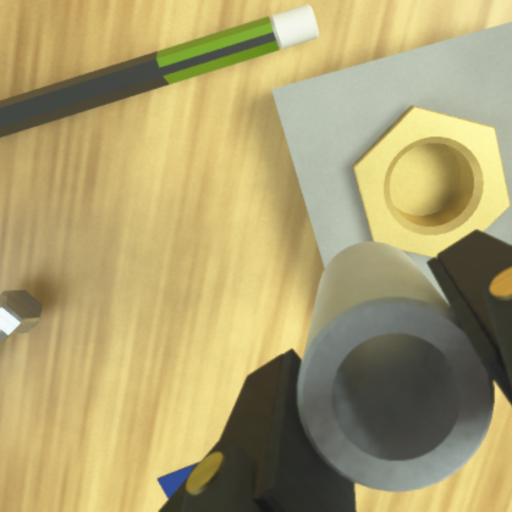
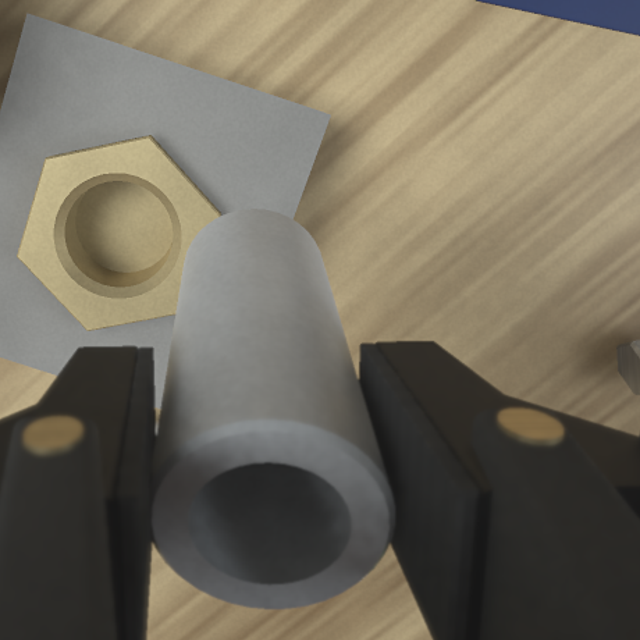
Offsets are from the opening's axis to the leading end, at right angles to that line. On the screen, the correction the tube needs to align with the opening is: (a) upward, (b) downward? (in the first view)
(a) upward
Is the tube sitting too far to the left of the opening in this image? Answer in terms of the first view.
Yes
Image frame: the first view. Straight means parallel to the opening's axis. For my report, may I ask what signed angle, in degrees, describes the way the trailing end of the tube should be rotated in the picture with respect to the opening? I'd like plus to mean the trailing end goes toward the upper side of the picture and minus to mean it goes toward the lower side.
-11°
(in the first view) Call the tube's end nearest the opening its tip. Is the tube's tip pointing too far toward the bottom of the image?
Yes
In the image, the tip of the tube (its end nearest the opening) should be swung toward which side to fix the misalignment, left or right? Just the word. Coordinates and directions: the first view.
left
